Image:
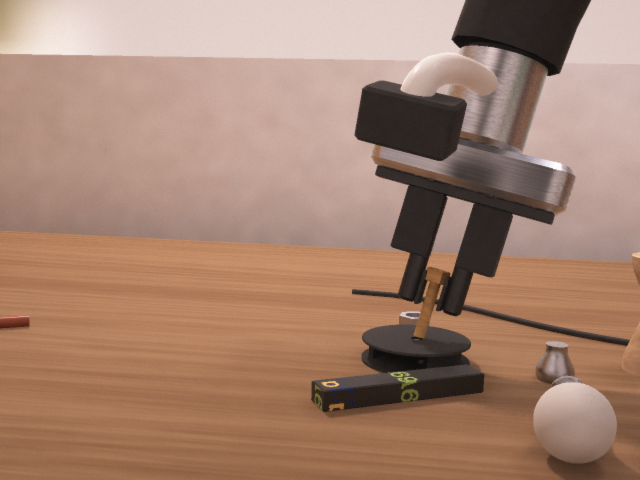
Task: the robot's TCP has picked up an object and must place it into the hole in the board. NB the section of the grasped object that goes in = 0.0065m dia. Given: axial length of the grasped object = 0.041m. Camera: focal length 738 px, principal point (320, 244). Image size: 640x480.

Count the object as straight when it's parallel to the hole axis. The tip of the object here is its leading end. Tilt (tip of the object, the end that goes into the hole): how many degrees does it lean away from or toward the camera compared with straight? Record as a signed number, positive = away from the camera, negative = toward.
-7°
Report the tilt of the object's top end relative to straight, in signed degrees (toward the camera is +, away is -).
-7°
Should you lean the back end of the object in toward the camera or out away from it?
toward
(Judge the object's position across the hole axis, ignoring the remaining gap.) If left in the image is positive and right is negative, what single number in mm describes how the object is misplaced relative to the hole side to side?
-1.1 mm
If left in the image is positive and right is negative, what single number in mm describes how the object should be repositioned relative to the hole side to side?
+1.1 mm
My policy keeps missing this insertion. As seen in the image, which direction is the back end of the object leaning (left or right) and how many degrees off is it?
Right, 14 degrees
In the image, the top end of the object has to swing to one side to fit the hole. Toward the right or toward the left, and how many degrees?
Toward the left, 14°
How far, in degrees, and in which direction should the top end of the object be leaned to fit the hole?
14° to the left
